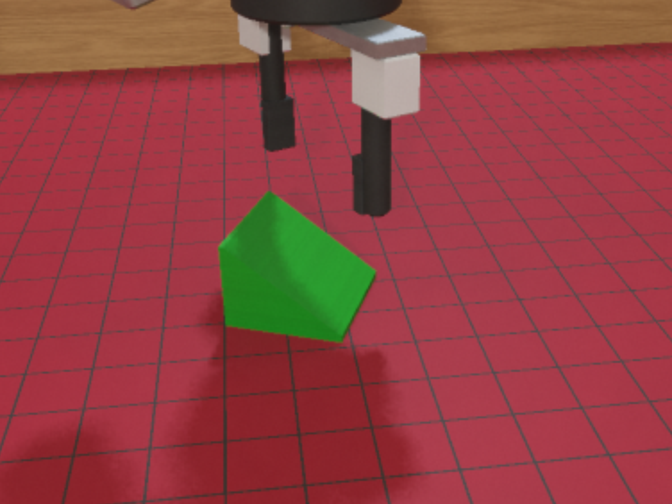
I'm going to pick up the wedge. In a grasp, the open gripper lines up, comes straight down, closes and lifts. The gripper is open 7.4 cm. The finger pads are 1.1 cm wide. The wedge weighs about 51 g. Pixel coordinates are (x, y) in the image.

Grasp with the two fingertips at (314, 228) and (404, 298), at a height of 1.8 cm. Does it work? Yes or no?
No
